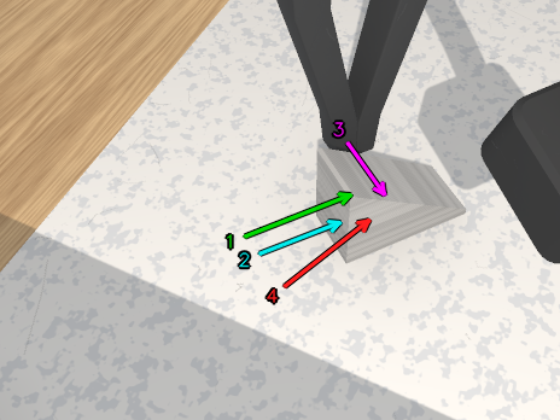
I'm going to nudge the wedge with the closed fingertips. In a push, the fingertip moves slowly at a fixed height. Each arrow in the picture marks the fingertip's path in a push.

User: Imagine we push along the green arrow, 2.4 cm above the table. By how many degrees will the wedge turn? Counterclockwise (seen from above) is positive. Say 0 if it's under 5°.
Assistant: 0
